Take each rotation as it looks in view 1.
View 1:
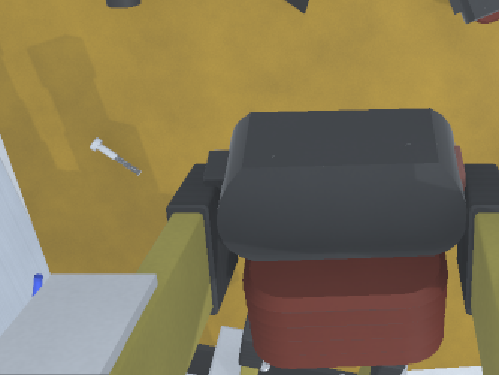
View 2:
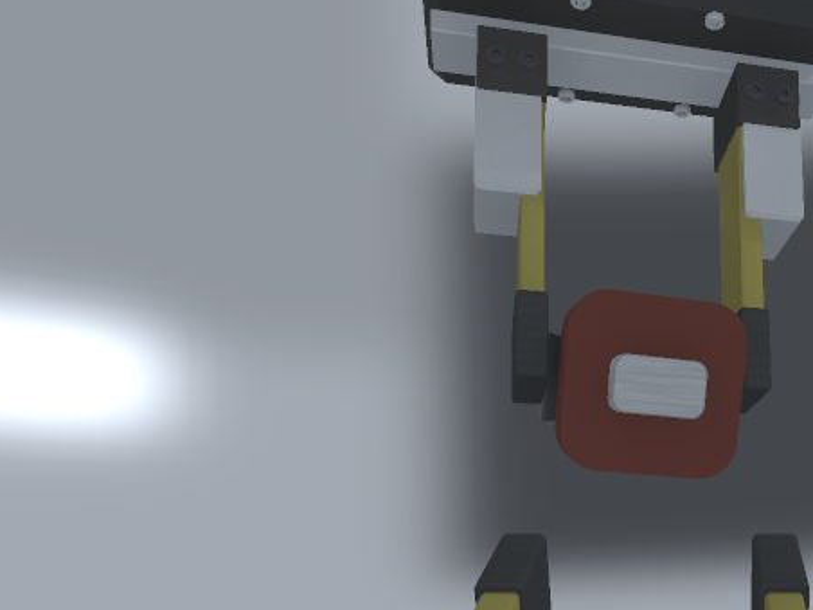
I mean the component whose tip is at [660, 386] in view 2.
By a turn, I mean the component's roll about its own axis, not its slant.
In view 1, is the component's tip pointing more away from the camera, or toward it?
away
